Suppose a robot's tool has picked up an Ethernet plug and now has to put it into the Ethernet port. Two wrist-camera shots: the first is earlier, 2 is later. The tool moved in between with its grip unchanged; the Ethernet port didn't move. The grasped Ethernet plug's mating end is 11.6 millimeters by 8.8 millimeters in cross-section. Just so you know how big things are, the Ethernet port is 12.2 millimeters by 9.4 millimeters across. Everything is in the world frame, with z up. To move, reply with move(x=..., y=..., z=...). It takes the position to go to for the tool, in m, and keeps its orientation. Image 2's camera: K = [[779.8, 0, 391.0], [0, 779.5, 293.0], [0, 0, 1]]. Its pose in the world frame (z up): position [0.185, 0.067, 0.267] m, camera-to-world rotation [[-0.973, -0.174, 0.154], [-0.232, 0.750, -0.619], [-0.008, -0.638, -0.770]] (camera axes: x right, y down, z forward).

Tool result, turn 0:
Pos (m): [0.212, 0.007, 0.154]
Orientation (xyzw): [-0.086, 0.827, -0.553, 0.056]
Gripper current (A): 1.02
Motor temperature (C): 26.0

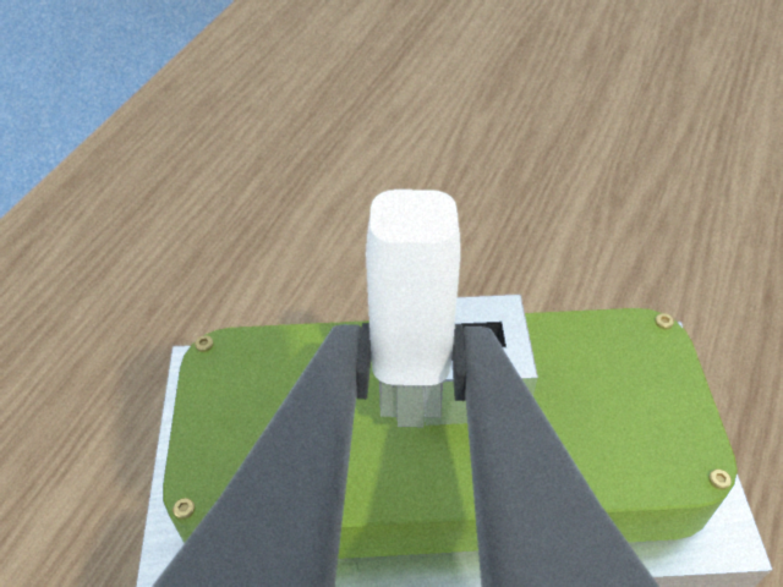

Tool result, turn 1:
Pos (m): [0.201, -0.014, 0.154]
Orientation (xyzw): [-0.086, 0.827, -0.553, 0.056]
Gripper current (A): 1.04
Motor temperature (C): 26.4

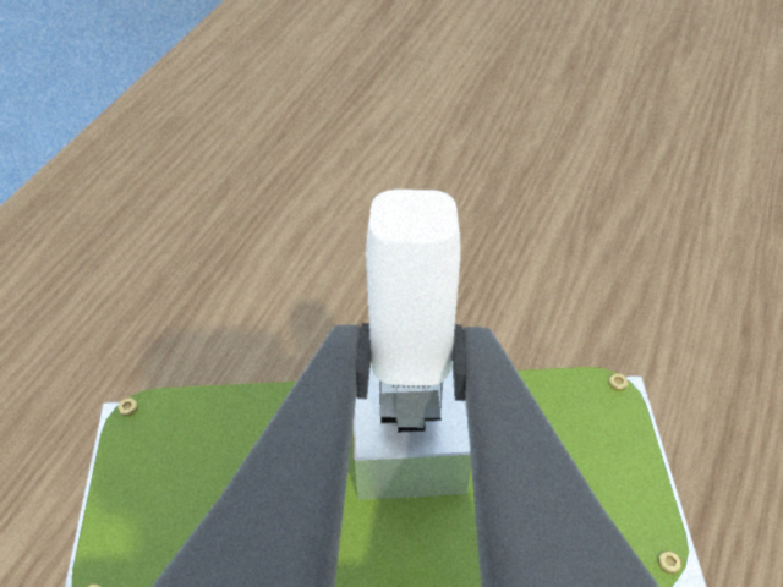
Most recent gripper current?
1.04 A
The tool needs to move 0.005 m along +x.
move(x=0.206, y=-0.014, z=0.154)
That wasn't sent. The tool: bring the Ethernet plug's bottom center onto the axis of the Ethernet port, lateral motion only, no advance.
move(x=0.202, y=-0.016, z=0.154)
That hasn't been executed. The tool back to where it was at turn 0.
move(x=0.212, y=0.007, z=0.154)
